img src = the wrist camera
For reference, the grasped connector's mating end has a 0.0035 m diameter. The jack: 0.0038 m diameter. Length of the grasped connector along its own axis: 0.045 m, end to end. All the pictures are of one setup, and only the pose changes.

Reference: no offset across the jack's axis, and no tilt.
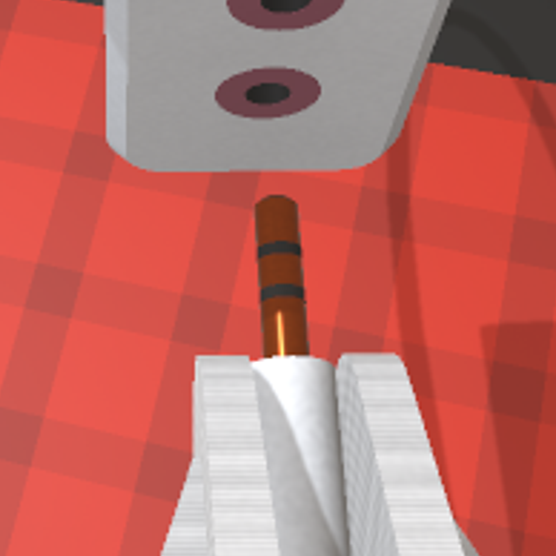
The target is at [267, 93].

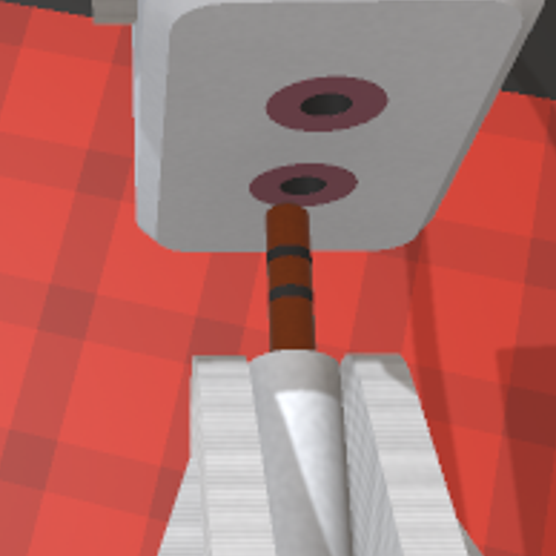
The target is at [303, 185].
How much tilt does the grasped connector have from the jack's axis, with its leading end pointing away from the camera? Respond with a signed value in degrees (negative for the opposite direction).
+8
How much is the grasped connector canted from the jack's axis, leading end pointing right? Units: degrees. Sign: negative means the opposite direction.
+1
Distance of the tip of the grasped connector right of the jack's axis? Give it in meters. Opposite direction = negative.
-0.0014

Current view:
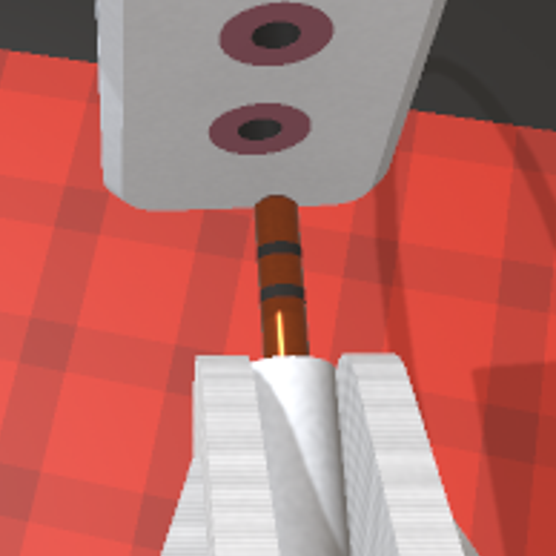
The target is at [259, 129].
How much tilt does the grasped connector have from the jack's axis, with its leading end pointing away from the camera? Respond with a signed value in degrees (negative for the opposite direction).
-2
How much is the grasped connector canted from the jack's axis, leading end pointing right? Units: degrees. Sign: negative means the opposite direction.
+2
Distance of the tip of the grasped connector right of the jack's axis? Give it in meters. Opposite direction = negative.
+0.0007

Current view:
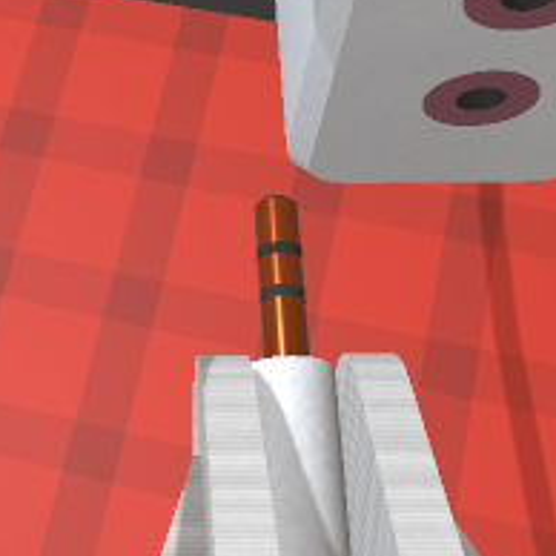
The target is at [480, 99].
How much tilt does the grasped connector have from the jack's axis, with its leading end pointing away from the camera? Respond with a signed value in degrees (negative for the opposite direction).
0
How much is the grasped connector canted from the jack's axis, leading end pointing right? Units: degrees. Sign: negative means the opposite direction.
0
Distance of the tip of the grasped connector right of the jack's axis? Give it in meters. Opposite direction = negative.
-0.0163

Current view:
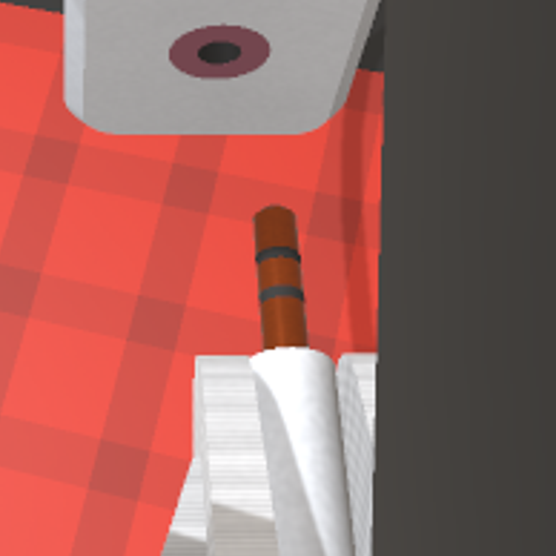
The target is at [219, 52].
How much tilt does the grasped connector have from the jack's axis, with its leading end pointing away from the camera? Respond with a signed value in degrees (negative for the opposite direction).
+7
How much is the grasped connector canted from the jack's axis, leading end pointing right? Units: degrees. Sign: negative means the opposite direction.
-1
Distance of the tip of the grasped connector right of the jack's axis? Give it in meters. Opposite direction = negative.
+0.0037
